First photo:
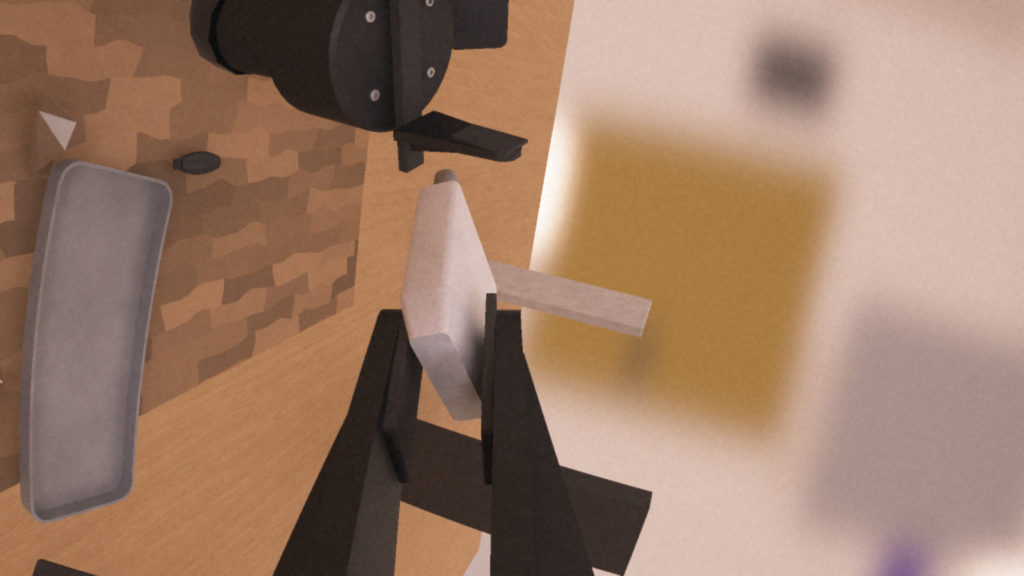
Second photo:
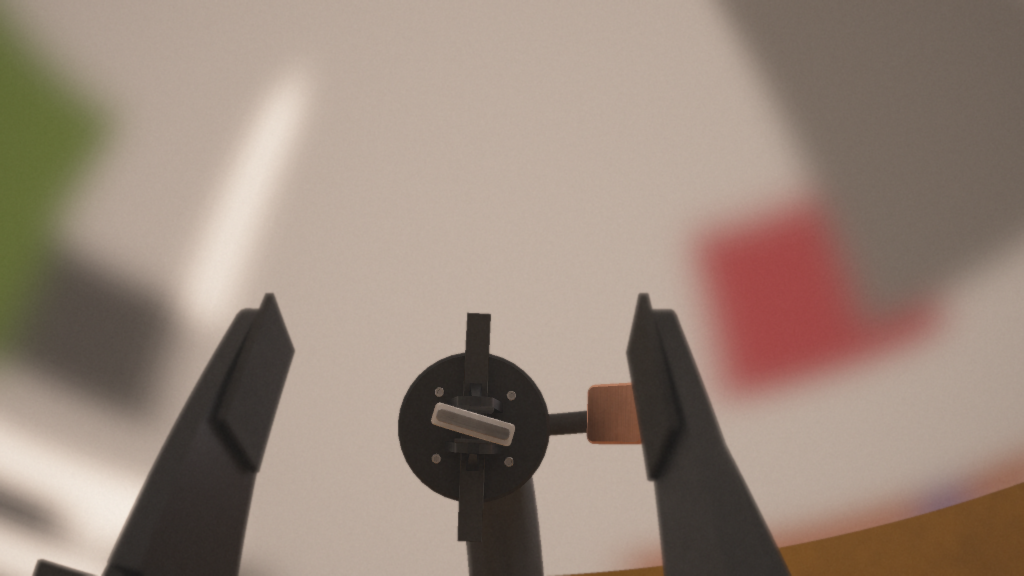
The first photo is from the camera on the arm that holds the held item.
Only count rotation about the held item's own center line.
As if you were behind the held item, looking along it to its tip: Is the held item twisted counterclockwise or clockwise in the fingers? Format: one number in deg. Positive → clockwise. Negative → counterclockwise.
-14
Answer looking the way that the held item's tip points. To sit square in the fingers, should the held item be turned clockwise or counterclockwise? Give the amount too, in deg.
14° clockwise
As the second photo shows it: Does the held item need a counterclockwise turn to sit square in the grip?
Yes
